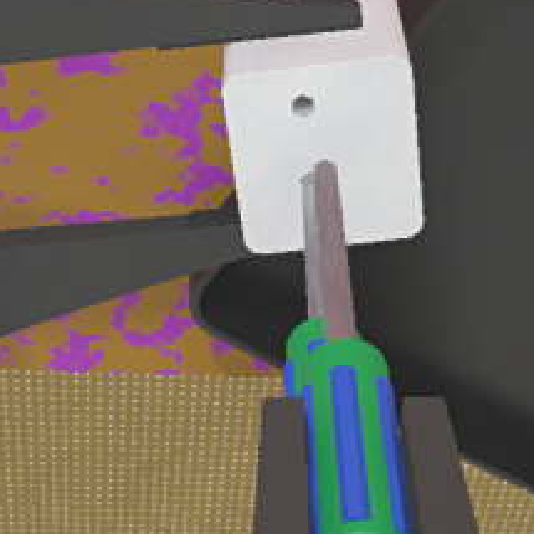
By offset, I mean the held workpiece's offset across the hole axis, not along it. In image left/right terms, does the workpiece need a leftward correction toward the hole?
Yes
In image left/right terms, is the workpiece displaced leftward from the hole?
No
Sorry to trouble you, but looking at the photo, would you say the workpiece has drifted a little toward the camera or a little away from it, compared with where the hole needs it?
away
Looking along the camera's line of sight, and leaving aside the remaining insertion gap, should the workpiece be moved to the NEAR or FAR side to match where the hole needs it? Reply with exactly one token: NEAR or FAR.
NEAR
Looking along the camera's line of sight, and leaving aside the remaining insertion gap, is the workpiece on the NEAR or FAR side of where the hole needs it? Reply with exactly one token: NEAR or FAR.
FAR
